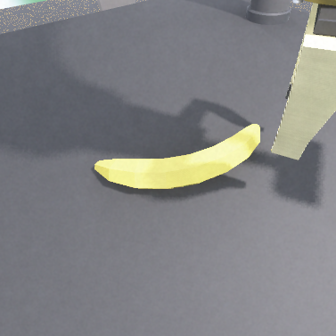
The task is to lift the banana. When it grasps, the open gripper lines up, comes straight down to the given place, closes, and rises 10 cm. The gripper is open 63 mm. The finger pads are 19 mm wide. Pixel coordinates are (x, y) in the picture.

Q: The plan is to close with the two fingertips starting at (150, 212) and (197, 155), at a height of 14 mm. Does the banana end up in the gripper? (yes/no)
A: no
